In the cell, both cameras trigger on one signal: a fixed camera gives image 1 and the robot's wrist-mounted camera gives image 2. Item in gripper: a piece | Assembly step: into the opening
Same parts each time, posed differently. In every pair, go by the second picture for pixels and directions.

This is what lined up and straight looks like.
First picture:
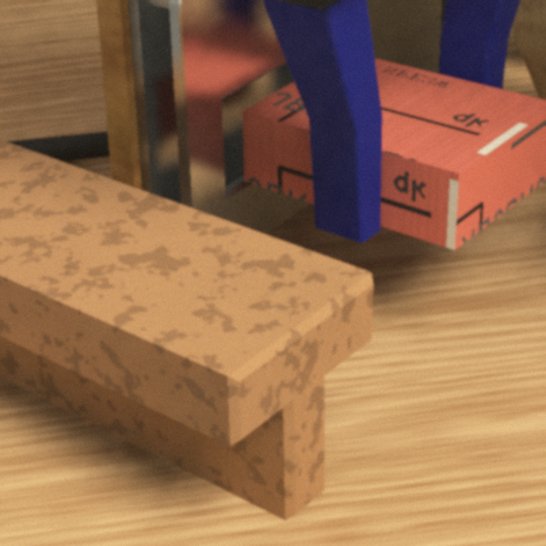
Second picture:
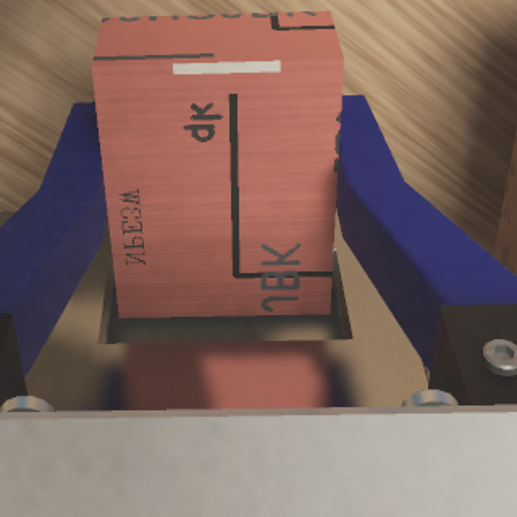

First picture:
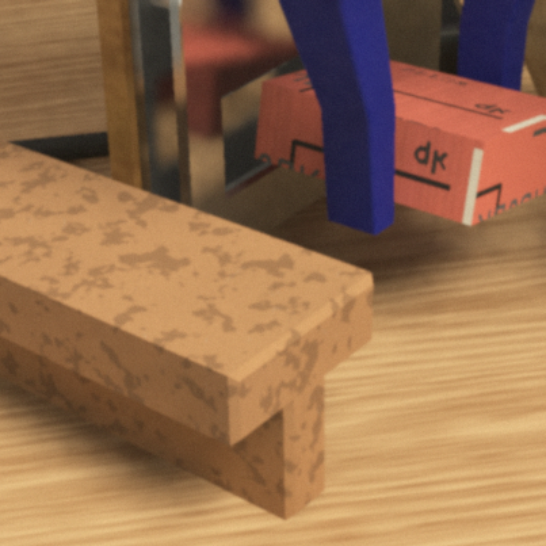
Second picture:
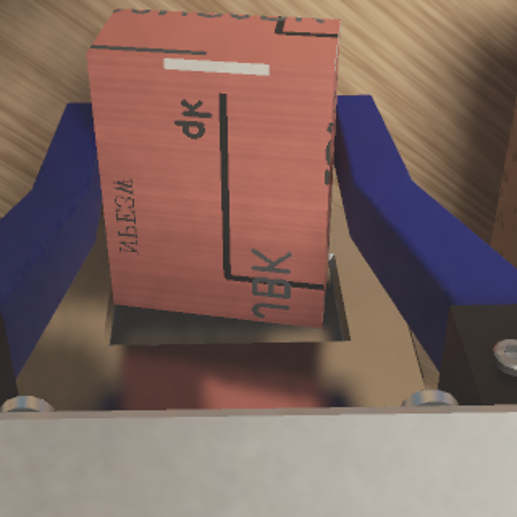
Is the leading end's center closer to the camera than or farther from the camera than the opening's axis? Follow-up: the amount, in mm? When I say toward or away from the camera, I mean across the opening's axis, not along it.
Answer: 3.1 mm closer

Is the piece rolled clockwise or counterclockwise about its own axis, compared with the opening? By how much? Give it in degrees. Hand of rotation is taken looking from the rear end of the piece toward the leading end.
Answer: 11 degrees clockwise

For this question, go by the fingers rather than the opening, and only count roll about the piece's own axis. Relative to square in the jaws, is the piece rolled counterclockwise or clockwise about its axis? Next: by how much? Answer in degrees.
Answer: 11 degrees clockwise

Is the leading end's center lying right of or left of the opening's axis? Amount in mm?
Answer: 0.2 mm left

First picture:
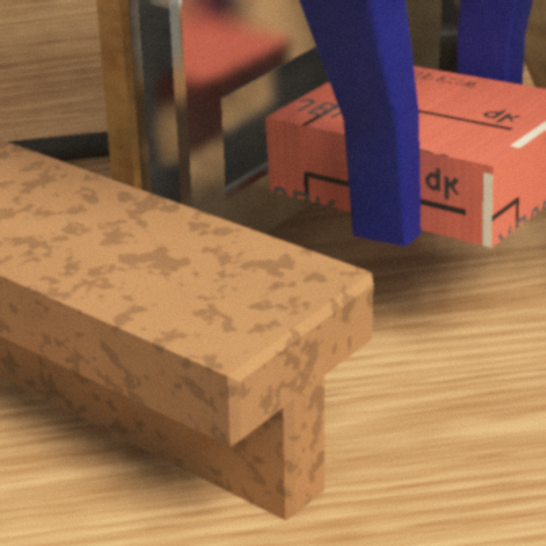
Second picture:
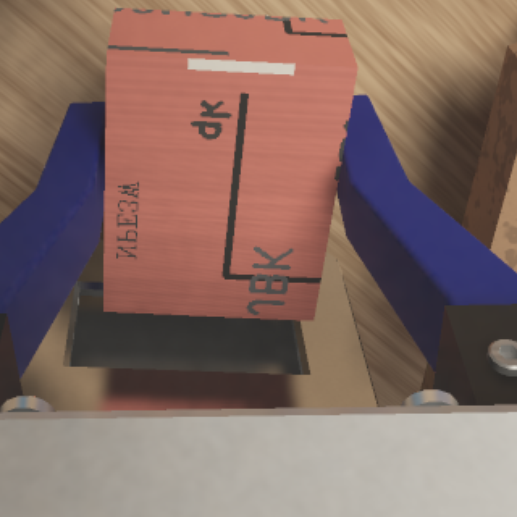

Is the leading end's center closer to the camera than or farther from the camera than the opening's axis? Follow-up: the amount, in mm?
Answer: 1.2 mm closer

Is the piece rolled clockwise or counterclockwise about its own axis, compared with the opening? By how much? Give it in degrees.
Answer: 1 degree clockwise

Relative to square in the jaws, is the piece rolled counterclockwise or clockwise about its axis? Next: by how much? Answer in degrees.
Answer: 1 degree counterclockwise

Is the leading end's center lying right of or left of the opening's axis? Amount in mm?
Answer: 3.2 mm right
